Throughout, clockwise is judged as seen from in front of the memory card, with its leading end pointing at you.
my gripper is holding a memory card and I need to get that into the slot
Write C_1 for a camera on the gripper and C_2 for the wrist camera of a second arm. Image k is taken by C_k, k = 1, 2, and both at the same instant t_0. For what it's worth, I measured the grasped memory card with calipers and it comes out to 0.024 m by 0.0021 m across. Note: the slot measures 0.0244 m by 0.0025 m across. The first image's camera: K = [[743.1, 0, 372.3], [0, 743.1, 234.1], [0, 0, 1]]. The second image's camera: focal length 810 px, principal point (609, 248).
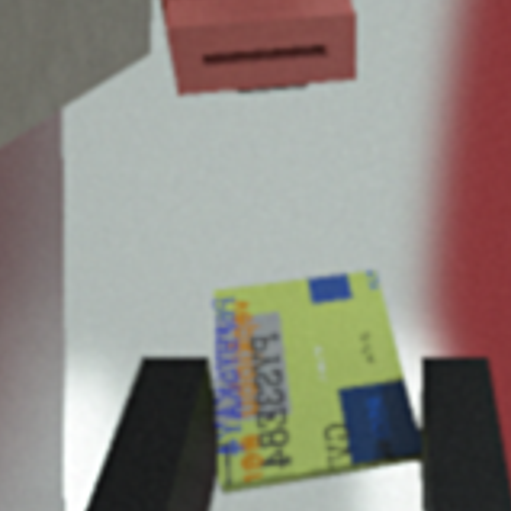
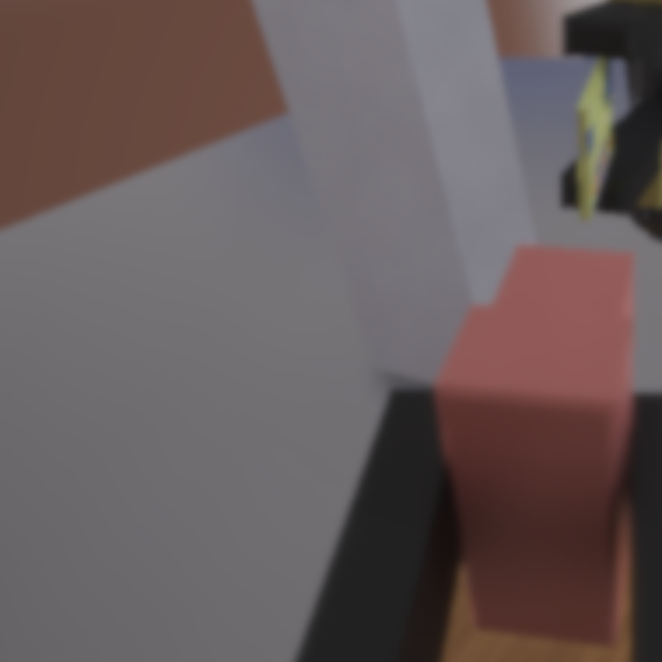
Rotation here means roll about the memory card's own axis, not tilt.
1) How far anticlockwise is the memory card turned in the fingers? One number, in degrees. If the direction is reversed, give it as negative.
+1

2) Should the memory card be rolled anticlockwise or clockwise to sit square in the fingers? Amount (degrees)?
clockwise, 1 deg
